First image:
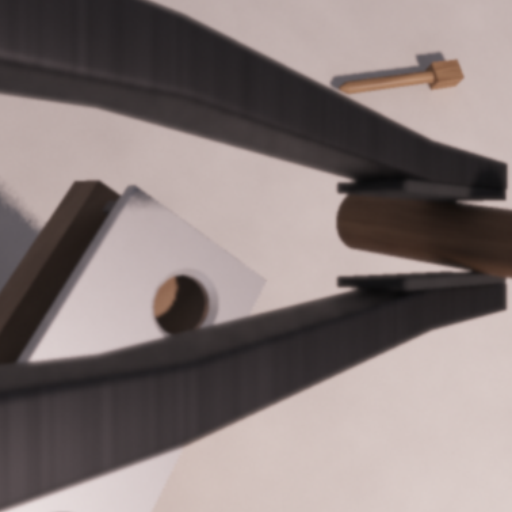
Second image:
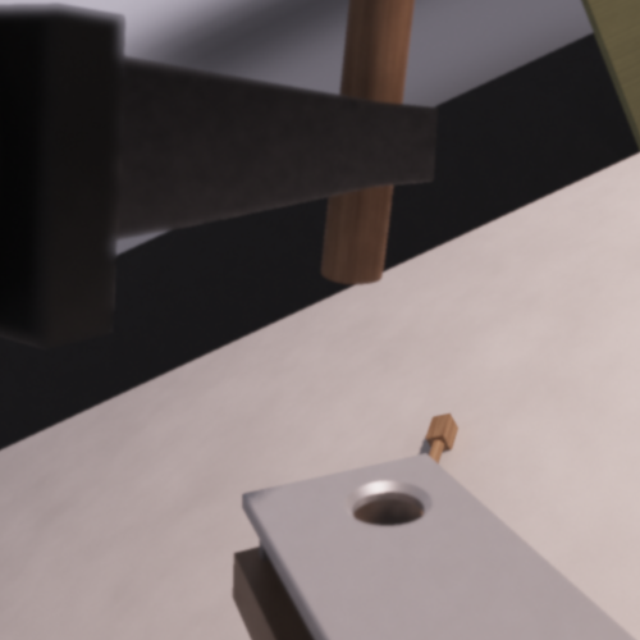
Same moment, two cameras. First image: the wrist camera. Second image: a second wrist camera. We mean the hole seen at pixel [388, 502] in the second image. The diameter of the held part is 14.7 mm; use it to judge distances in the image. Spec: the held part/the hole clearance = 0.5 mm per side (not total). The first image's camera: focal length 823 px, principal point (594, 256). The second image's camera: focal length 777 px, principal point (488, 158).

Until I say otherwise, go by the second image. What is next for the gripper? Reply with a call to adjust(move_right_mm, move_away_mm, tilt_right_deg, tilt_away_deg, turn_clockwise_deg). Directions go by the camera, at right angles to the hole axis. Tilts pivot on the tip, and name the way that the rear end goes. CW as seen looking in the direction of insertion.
adjust(10.4, -23.4, -4, 6, 0)
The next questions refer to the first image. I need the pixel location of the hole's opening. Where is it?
(186, 305)
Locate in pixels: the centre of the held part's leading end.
(359, 219)
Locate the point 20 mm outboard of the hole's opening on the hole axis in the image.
(240, 309)
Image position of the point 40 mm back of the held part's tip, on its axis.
(489, 240)
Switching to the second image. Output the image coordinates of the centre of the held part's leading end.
(351, 273)
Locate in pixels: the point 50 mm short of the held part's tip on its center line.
(374, 68)
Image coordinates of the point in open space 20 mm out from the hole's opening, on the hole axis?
(392, 413)
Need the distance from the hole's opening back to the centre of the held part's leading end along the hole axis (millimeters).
45.1 mm
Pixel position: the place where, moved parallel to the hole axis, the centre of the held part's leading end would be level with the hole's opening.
(345, 454)
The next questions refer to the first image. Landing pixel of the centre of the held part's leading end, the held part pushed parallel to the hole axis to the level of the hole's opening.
(232, 221)
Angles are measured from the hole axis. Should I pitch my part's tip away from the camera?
No.
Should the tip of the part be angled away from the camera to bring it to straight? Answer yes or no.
no
